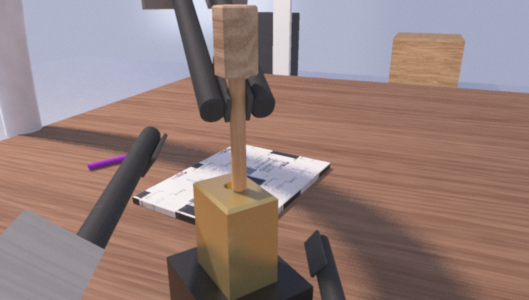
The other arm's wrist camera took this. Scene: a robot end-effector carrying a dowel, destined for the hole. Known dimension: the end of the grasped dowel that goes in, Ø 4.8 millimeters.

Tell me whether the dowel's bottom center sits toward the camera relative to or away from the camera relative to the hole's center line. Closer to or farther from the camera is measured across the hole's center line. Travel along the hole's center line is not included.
toward

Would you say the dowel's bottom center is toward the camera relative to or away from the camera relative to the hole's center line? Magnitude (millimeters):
toward, 3.5 mm

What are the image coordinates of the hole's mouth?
x=232, y=185

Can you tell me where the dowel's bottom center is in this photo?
x=239, y=189

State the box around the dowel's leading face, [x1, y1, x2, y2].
[233, 187, 245, 192]

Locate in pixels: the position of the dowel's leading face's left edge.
x=233, y=189

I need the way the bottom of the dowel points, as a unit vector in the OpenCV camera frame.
[0.00, 0.93, 0.36]

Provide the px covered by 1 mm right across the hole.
3.1

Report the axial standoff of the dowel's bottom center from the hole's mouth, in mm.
0.2 mm

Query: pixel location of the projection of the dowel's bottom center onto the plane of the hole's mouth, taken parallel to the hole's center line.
x=239, y=189

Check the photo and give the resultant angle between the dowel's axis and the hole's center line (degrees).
0°
